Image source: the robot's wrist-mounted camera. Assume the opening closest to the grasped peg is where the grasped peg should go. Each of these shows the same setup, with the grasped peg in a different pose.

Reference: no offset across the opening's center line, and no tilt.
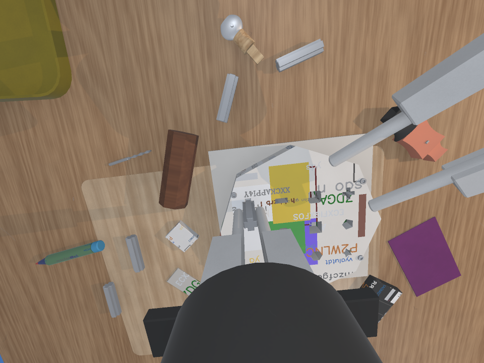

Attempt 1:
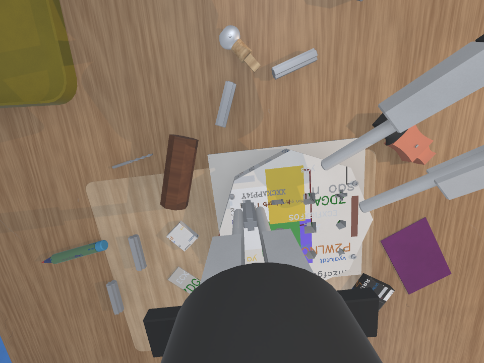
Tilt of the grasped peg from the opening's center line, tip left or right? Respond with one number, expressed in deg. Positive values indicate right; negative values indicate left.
0.0

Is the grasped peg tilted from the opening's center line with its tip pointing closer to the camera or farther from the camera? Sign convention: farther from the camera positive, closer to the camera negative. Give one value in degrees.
0.0
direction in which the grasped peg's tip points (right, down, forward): [-0.01, -0.23, 0.97]

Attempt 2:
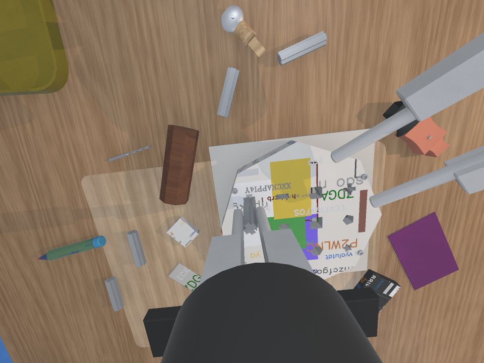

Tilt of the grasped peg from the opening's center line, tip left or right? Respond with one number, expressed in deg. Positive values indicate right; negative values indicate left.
2.7

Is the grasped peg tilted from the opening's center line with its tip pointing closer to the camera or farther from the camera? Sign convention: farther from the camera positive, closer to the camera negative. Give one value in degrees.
-8.8
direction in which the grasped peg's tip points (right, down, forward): [0.02, -0.41, 0.91]

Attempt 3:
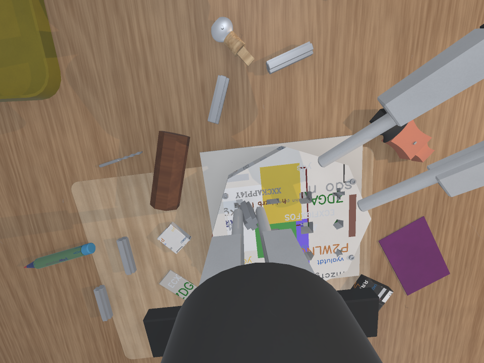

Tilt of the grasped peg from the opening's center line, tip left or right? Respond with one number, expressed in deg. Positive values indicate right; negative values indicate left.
-4.2

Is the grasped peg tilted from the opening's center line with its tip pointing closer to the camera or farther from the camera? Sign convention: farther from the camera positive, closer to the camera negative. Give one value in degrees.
1.2
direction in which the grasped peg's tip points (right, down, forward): [-0.10, -0.20, 0.97]
